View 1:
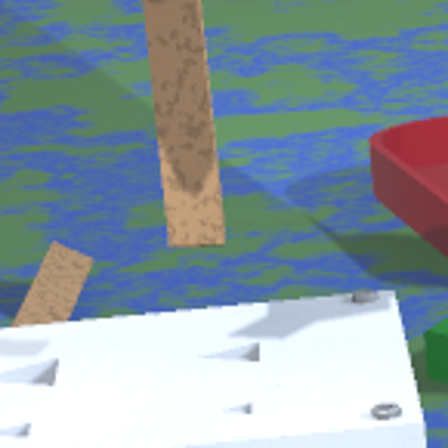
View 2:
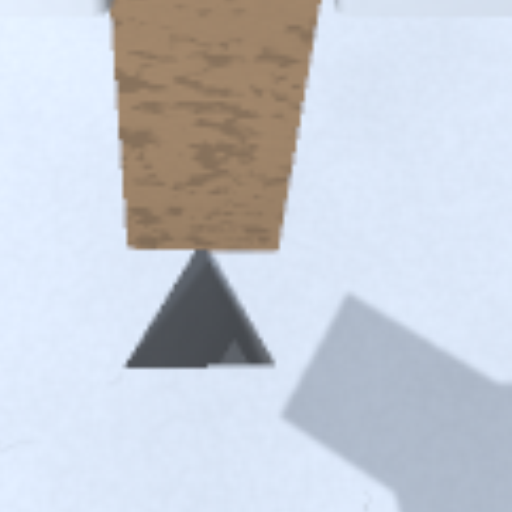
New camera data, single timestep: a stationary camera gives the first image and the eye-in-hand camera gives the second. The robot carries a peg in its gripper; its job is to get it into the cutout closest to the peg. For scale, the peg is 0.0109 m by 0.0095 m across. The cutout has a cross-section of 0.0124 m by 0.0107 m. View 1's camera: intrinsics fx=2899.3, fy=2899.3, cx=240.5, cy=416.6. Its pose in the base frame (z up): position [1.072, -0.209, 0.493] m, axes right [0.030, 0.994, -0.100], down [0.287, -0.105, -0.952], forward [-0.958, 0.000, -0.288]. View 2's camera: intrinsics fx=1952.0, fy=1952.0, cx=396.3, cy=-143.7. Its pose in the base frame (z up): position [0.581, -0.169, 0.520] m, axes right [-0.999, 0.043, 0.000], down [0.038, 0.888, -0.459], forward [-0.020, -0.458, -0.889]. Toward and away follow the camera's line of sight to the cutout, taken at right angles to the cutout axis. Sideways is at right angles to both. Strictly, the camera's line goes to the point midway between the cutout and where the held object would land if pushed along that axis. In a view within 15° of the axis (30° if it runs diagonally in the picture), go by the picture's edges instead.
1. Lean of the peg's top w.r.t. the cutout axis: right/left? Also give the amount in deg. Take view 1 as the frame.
0 degrees

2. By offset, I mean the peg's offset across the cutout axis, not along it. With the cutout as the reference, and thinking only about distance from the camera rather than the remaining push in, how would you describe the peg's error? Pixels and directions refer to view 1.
Further from the camera than the target

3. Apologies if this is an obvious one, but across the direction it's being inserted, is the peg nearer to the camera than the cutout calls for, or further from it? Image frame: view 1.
further

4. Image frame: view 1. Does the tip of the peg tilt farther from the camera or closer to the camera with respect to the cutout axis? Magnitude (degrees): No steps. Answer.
Closer, 6 degrees

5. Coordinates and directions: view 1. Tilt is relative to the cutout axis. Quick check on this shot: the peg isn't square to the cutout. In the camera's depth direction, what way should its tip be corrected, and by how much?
Away from the camera, 6°

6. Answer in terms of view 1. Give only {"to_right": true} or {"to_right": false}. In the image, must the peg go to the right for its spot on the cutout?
{"to_right": true}

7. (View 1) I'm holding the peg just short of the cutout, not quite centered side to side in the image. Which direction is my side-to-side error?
Leftward.
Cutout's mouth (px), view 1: [238, 353]
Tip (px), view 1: [206, 243]
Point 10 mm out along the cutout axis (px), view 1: [233, 297]
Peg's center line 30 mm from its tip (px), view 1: [187, 66]
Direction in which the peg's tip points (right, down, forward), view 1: [0.10, 0.98, 0.19]
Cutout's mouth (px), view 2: [201, 323]
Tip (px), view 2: [204, 209]
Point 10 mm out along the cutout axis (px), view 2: [189, 291]
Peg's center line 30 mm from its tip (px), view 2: [212, 60]
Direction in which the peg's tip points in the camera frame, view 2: [-0.10, 0.46, 0.88]
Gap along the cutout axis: 19.2 mm
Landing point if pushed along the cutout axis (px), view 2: [225, 279]
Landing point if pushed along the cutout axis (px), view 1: [218, 352]
